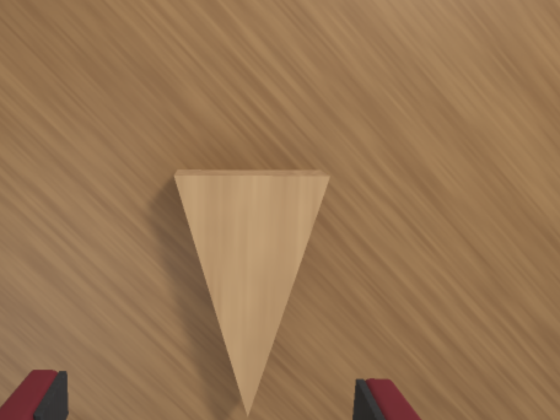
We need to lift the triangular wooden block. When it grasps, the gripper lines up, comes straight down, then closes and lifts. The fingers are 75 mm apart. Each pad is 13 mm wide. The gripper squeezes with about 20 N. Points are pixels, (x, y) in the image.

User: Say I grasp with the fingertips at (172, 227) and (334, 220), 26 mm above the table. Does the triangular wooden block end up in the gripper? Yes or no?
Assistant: No
